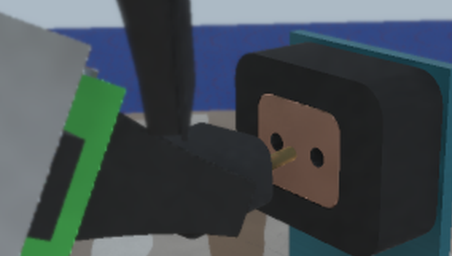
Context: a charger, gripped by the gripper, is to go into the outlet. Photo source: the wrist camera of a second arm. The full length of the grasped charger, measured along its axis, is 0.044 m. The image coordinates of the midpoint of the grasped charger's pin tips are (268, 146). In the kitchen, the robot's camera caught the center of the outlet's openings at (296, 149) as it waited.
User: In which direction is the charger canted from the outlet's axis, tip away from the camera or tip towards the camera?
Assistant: away
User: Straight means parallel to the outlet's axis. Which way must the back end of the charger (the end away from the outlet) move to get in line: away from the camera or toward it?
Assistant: Away from the camera
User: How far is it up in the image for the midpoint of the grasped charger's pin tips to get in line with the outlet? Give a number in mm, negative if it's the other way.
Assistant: -3.2
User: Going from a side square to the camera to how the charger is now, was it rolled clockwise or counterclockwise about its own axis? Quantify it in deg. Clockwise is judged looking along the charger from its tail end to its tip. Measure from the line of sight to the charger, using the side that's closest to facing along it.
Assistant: clockwise, 28.2 degrees
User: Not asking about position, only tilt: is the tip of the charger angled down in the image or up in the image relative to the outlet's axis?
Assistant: up
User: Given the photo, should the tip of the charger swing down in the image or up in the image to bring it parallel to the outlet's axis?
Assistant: down
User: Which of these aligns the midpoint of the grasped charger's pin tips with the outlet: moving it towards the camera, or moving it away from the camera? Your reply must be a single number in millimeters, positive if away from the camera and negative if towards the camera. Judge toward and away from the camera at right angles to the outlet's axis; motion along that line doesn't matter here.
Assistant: 2.0
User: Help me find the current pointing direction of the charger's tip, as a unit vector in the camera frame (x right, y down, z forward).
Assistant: [0.67, -0.28, 0.69]
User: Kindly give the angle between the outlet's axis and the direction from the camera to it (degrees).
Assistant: 51.5 degrees
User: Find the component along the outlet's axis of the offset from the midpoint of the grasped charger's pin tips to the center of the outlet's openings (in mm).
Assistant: 11.5 mm
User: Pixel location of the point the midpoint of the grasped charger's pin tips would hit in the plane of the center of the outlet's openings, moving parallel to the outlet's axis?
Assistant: (297, 138)
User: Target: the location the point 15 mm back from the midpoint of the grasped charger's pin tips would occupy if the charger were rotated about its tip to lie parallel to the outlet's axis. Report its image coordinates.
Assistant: (228, 157)
